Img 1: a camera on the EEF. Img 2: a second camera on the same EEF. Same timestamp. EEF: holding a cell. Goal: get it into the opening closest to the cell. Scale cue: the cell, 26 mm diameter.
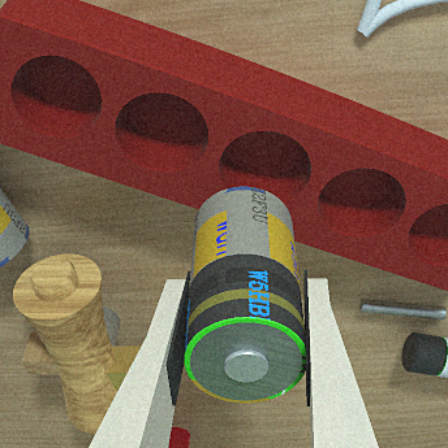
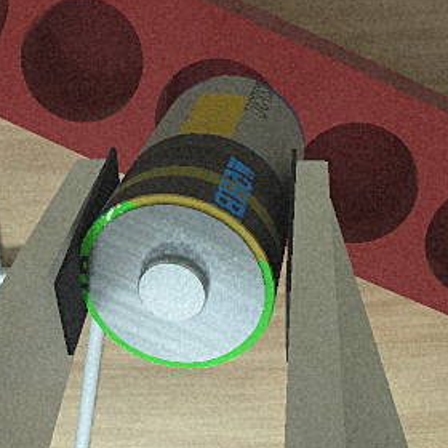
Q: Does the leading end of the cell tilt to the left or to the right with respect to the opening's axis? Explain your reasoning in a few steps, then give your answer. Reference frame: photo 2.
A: Leading end at (232, 144)
50 mm back along its center line: (173, 287)
If it were straight, that would be at (197, 251)
The difference has a component of 26.1 px to the left
At about 7.86 px/mm, that's 26.1 / 7.86 = 3.3 mm
Its rear end leans asin(3.3 / 50) = 4° that way, so its leading end points to the right
=> Right
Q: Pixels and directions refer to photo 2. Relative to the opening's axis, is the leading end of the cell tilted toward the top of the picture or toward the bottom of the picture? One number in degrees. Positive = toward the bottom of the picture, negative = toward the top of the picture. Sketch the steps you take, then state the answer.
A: Leading end at (232, 144)
50 mm back along its center line: (173, 287)
If it were straight, that would be at (197, 251)
The difference has a component of 37.5 px toward the bottom of the picture
At about 7.29 px/mm, that's 37.5 / 7.29 = 5.1 mm
Its rear end leans asin(5.1 / 50) = 6° that way, so its leading end points toward the top of the picture
=> -6
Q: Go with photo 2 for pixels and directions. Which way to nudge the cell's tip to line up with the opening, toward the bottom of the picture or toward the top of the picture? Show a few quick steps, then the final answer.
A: Leading end at (232, 144), opening at (218, 122)
Gap along the axis ≈ 23.4 mm
Pushed straight in, it lands at (243, 113)
Its miss has a component of 8.2 px toward the top of the picture
Scale that way ≈ 4.71 px/mm
Offset = 8.2 / 4.71 = 1.7 mm
=> Down
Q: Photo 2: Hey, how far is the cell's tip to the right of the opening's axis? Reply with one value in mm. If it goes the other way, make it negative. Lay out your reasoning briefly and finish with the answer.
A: Leading end at (232, 144), opening at (218, 122)
Gap along the axis ≈ 23.4 mm
Pushed straight in, it lands at (243, 113)
Its miss has a component of 25.1 px to the right
Scale that way ≈ 4.82 px/mm
Offset = 25.1 / 4.82 = 5.2 mm
=> +5.2
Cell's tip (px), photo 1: (243, 227)
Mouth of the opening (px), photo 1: (265, 169)
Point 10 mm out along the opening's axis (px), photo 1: (264, 190)
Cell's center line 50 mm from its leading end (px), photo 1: (246, 364)
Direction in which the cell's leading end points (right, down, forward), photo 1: [-0.06, -0.57, 0.82]
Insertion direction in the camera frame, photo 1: [0.01, -0.65, 0.76]
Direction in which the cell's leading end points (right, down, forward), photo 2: [0.06, -0.38, 0.92]
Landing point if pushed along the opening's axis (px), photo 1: (247, 174)
